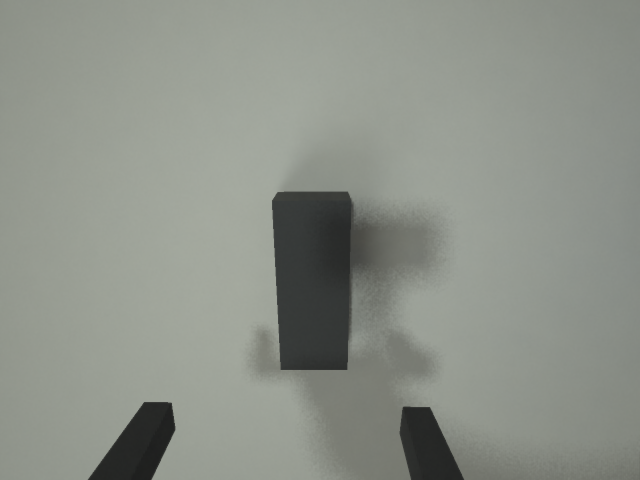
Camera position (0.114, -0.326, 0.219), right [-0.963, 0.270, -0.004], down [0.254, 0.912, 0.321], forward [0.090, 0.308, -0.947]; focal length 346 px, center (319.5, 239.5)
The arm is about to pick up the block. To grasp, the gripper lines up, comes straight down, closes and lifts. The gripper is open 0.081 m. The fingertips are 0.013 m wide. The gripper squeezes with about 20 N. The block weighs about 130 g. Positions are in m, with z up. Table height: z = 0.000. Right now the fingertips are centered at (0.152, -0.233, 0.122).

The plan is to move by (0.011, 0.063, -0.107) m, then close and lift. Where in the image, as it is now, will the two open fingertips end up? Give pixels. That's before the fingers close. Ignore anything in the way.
(256, 365) and (370, 367)

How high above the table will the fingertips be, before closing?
0.015 m

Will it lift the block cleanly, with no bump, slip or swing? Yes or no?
No

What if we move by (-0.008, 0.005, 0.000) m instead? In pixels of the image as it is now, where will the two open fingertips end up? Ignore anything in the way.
(199, 421) and (425, 425)

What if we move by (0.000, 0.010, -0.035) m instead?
(213, 371) and (388, 374)

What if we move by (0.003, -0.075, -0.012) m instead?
(85, 212) and (336, 217)
